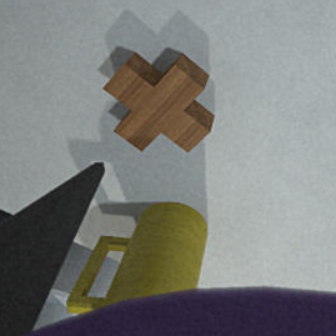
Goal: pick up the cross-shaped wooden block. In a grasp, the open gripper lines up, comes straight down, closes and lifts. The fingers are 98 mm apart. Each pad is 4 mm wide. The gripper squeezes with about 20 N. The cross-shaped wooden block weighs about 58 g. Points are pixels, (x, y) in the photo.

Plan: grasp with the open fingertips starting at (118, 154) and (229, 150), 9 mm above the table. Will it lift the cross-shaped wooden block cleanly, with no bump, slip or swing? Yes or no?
No
